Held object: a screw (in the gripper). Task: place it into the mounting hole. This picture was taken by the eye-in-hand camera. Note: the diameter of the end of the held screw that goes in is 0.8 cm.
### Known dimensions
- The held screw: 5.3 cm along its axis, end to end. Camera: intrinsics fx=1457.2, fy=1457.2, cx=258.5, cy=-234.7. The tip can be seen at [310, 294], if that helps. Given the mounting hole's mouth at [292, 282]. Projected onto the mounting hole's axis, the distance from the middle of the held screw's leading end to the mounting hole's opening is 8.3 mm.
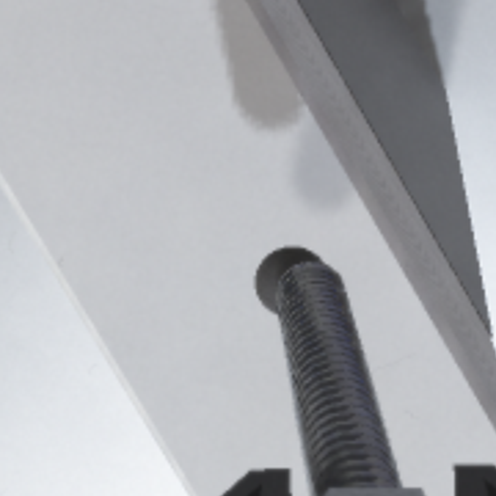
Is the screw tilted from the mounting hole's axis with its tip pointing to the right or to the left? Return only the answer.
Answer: left

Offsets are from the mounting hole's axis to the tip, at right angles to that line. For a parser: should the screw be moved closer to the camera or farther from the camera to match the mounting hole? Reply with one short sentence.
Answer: It should be moved farther from the camera.

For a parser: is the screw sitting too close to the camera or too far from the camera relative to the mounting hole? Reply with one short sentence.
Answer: It is too close to the camera.

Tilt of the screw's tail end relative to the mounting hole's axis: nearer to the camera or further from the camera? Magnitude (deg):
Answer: nearer, 1°
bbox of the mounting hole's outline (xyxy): [255, 246, 329, 317]
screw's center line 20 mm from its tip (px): [331, 386]
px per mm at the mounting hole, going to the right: 8.6
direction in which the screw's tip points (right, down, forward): [-0.07, -0.08, 0.99]
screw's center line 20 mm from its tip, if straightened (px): [321, 390]
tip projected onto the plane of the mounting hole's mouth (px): [306, 261]
